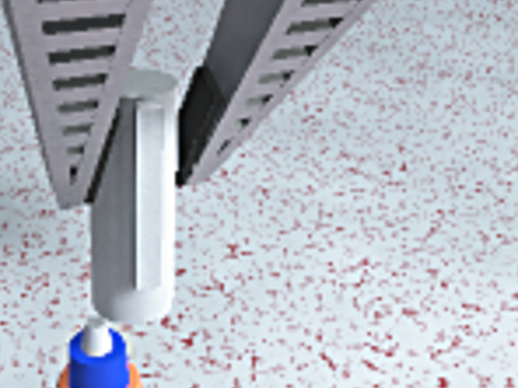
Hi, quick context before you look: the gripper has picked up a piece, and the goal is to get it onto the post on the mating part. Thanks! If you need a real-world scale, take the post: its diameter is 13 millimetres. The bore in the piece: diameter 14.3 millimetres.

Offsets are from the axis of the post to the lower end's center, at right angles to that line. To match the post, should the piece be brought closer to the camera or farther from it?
Closer
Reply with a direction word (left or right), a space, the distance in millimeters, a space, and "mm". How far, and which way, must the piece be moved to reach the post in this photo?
left 7.6 mm
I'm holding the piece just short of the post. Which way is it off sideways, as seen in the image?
Right.
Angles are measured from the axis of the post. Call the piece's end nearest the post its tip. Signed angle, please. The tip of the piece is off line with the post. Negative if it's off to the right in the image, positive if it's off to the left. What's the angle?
2°
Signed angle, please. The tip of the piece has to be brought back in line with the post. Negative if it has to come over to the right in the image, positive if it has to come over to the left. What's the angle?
-2°
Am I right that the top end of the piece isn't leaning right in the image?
No
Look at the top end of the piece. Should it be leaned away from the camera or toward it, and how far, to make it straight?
Toward the camera, 3 degrees
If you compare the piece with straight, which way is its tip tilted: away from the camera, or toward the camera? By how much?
Toward the camera, 3 degrees
